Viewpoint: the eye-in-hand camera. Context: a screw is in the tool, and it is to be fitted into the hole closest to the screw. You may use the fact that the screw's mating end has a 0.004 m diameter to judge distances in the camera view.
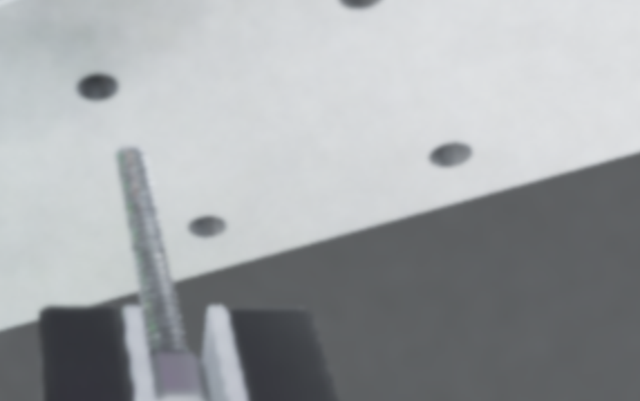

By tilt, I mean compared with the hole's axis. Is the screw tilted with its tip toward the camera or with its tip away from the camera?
It's tilted 5° with its tip toward the camera.
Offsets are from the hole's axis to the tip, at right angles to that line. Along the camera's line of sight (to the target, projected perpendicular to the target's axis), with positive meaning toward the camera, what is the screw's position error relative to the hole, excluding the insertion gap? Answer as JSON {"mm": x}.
{"mm": -3.5}
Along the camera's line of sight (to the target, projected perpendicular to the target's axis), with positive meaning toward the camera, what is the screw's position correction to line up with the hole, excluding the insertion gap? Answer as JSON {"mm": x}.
{"mm": 3.5}
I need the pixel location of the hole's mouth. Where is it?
[97, 87]
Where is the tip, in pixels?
[130, 152]
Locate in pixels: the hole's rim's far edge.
[100, 101]
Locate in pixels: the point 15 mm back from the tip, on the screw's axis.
[154, 279]
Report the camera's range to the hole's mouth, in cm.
14.0 cm
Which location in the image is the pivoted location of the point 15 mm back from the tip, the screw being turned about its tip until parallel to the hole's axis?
[152, 273]
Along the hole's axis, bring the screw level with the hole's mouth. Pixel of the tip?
[121, 102]
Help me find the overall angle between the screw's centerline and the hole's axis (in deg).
5
